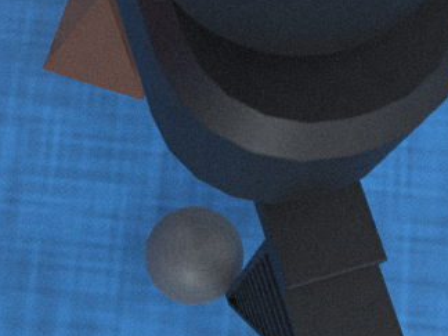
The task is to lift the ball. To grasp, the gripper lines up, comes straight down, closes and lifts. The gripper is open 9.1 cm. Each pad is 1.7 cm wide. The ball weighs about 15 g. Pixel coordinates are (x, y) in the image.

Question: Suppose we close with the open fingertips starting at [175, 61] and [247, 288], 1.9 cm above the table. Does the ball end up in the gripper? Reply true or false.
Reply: false
